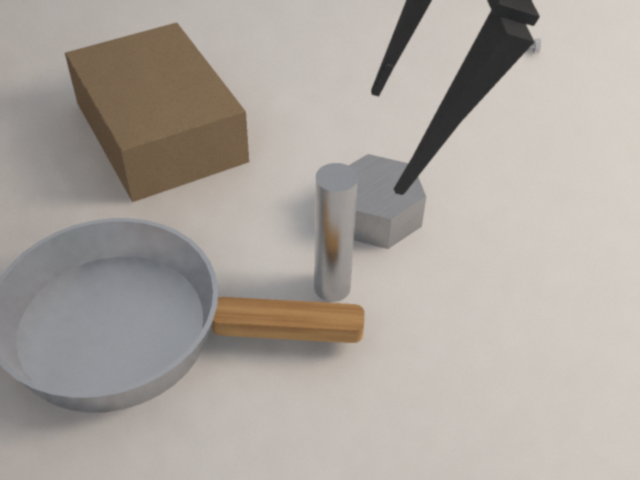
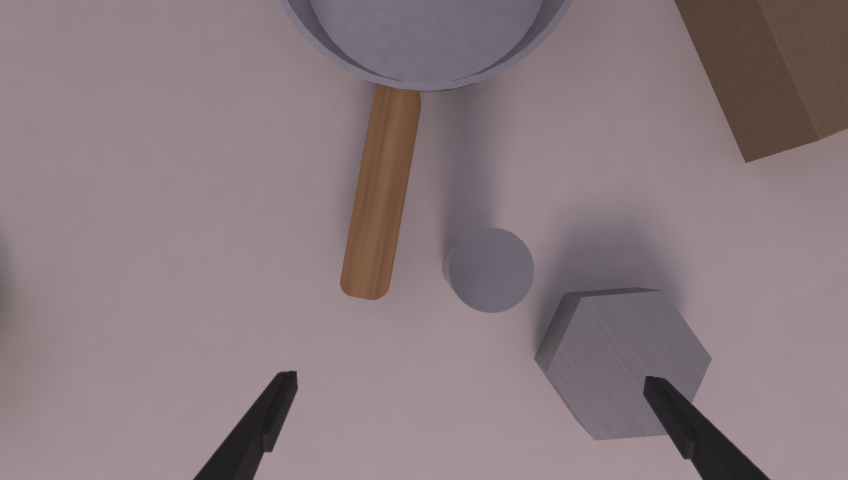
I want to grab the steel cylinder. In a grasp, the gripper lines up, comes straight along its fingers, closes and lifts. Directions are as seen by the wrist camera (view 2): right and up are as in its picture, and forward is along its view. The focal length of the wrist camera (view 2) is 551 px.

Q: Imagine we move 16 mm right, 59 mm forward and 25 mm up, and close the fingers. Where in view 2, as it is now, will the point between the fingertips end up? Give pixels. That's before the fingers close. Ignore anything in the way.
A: (501, 267)

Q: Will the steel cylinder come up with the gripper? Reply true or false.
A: true
